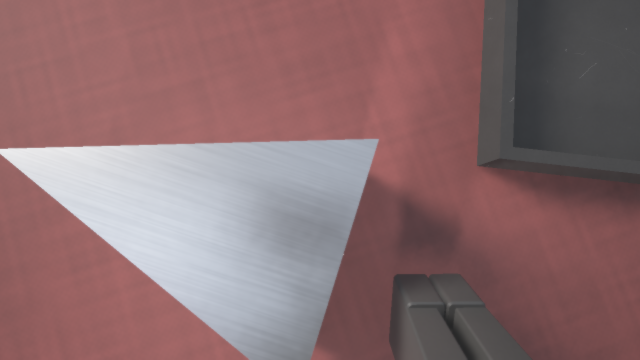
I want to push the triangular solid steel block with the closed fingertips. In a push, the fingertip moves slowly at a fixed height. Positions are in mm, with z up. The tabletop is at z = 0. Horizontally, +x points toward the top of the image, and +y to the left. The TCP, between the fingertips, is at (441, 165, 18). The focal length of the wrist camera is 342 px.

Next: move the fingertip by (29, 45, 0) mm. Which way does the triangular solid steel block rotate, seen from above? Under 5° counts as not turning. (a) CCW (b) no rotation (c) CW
a

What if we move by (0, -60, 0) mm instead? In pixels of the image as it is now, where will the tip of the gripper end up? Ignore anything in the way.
(610, 307)
